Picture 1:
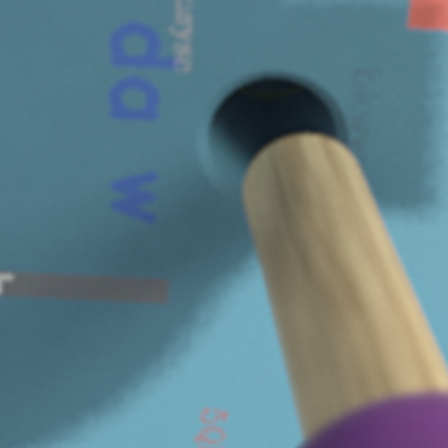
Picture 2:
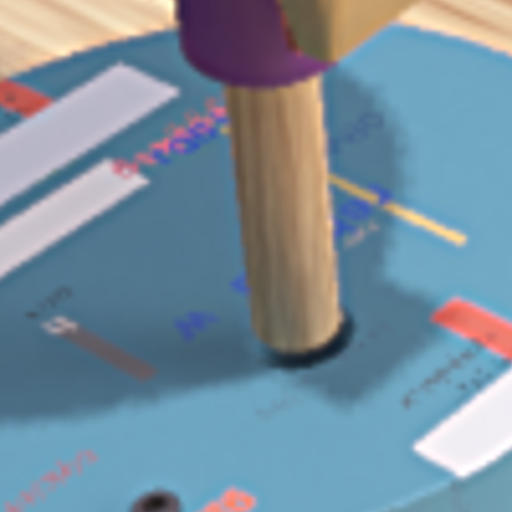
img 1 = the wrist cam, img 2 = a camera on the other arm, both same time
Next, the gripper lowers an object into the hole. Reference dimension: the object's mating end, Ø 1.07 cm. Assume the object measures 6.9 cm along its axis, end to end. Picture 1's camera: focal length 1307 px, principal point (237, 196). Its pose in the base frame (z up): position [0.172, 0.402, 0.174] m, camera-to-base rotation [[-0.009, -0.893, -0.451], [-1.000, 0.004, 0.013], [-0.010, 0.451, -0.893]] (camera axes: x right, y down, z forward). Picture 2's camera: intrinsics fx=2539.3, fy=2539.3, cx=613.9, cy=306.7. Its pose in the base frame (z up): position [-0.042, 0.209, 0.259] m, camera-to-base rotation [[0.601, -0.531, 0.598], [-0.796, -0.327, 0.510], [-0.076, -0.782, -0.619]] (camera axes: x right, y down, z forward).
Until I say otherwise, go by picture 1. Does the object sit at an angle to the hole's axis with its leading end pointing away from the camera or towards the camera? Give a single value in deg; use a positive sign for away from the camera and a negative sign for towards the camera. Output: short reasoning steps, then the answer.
Leading end at (299, 181)
30 mm back along its center line: (365, 374)
If it were straight, that would be at (313, 370)
The difference has a component of 8.5 px away from the camera
At about 11.84 px/mm, that's 8.5 / 11.84 = 0.7 mm
Its rear end leans asin(0.7 / 30) = 1° that way, so its leading end points towards the camera
=> -1
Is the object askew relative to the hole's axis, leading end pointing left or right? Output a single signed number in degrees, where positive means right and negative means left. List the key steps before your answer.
Leading end at (299, 181)
30 mm back along its center line: (365, 374)
If it were straight, that would be at (313, 370)
The difference has a component of 51.8 px right
At about 14.27 px/mm, that's 51.8 / 14.27 = 3.6 mm
Its rear end leans asin(3.6 / 30) = 7° that way, so its leading end points left
=> -7
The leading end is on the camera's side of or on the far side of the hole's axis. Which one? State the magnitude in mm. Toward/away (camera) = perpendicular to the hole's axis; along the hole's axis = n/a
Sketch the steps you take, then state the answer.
Picture 1: leading end at (299, 181), hole at (272, 142)
Picture 2: leading end at (296, 329), hole at (299, 334)
Let g be the gap along the axis, d the offset away from picture 1's camera, and s the offset to the right in picture 1
s ≈ 2.3 mm
In picture 1 it looks 3.6 mm out along the axis: 0.41 g + 0.91 d - 0.02 s = 3.6
In picture 2 it looks 0.6 mm out along the axis: 0.79 g - 0.42 d - 0.44 s = 0.6
Solving: g = 3.4 mm, d = 2.5 mm
=> 2.5 mm to the far side
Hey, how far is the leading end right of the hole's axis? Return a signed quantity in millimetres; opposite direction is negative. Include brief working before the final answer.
Leading end at (299, 181), hole at (272, 142)
Gap along the axis ≈ 3.4 mm
Pushed straight in, it lands at (298, 165)
Its miss has a component of 24.8 px right
Scale that way ≈ 10.82 px/mm
Offset = 24.8 / 10.82 = 2.3 mm
=> 2.3
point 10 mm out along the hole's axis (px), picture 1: (274, 191)
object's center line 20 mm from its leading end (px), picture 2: (284, 206)
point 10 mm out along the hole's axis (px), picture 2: (286, 270)
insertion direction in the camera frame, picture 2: [0.08, 0.78, 0.62]
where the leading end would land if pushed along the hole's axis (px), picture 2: (300, 350)
